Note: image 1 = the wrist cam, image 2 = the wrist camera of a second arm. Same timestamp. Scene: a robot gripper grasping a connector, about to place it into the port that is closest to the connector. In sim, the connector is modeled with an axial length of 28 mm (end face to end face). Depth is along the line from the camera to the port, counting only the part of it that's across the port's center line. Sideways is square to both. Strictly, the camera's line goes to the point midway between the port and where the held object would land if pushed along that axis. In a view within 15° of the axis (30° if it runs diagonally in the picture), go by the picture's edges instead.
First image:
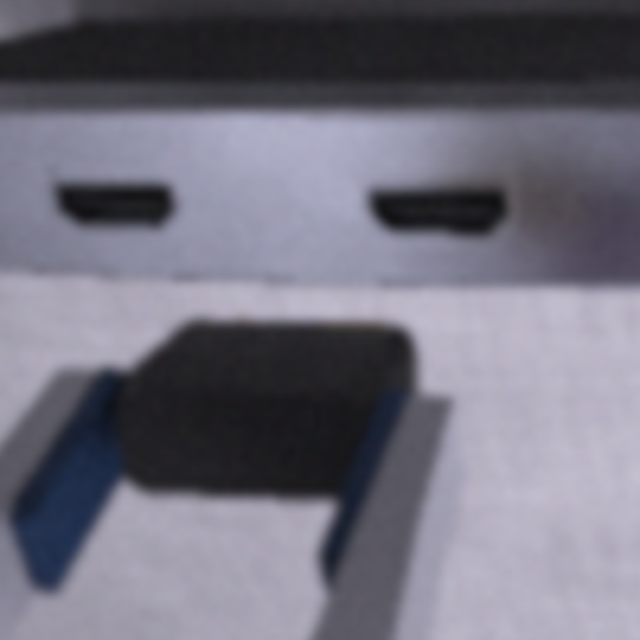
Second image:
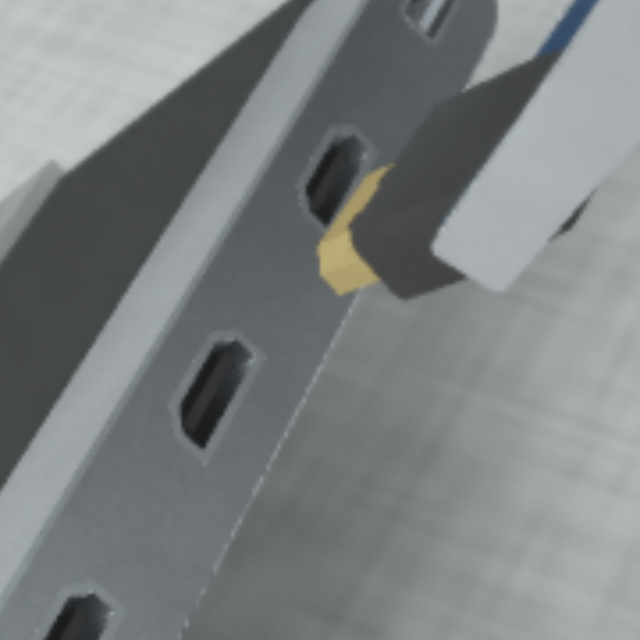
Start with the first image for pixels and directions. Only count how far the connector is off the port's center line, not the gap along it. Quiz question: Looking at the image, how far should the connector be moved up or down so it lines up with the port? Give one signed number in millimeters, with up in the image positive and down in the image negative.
+6 mm
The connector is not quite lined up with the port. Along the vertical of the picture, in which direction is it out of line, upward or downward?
Downward
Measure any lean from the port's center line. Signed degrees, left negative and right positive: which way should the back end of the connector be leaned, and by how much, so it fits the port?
-8°
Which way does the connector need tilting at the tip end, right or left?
Right
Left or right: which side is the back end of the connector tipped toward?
Right
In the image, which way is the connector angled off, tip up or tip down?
Tip down
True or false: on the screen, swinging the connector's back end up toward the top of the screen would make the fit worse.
True
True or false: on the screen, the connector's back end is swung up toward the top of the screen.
True
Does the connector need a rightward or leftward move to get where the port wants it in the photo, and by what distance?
Rightward, 3 mm
